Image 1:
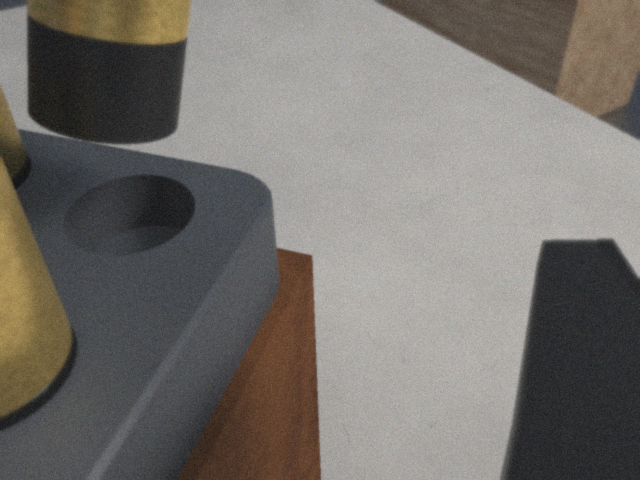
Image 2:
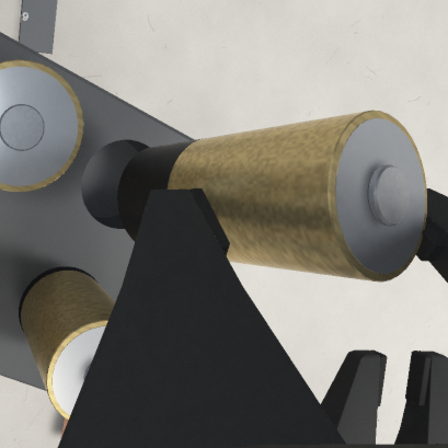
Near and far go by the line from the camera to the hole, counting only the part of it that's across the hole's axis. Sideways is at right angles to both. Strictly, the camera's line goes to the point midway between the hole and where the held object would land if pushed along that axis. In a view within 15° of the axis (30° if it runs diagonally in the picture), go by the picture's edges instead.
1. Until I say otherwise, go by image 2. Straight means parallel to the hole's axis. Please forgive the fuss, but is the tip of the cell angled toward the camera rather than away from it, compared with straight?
Yes

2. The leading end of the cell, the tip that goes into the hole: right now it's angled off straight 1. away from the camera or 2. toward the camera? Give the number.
2

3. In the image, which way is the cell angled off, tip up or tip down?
Tip down

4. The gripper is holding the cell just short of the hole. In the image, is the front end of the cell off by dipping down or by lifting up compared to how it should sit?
down

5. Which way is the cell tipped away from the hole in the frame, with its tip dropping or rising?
dropping
